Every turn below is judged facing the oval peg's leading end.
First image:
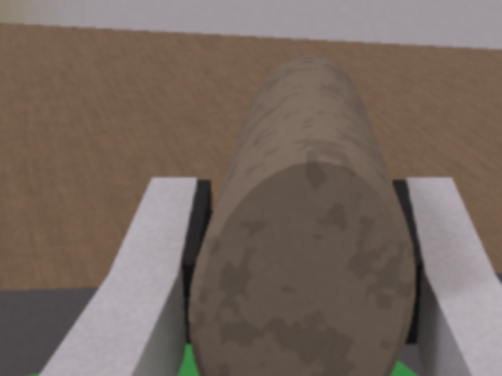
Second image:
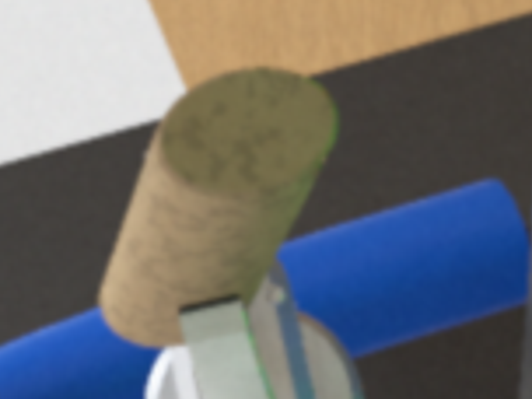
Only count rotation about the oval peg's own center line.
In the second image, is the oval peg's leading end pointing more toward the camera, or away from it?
toward
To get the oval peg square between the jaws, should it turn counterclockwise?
no
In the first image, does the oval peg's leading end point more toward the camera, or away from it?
away
